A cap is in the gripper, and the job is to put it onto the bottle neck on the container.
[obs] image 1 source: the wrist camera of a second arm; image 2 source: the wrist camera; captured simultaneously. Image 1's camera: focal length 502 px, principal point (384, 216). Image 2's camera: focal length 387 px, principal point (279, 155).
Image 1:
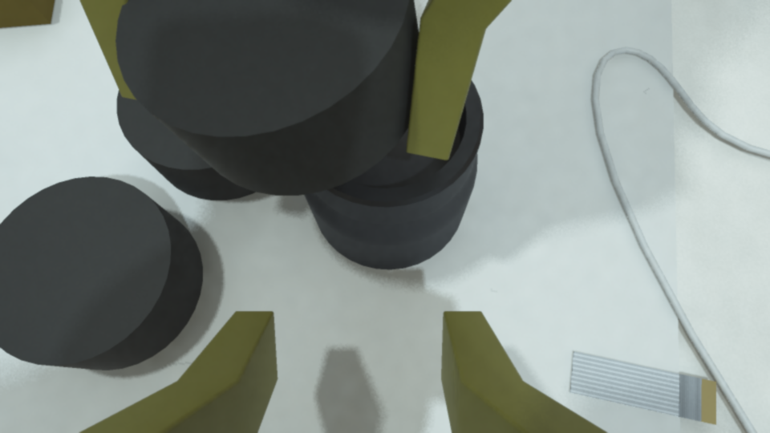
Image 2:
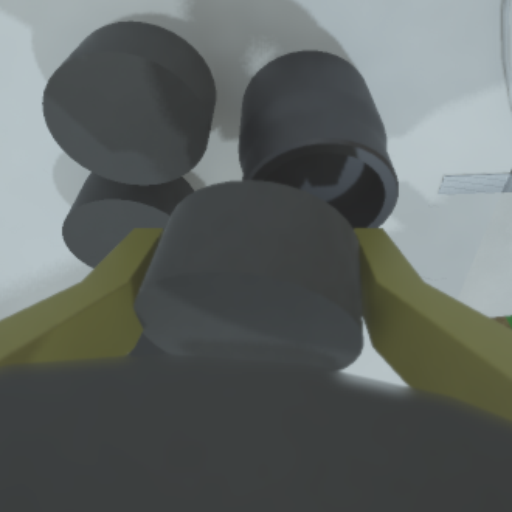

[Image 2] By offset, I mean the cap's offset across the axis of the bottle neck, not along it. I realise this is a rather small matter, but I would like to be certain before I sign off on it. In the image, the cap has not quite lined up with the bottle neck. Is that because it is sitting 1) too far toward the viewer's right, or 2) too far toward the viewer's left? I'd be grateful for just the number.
2
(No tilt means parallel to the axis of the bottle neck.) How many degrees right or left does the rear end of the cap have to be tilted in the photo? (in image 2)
8° right.
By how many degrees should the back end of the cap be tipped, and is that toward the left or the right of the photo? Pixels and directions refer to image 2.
8°, toward the right.
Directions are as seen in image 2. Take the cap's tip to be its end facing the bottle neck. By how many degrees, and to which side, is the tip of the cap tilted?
8° to the right
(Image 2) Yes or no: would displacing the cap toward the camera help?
Yes
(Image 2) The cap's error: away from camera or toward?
Away from the camera.
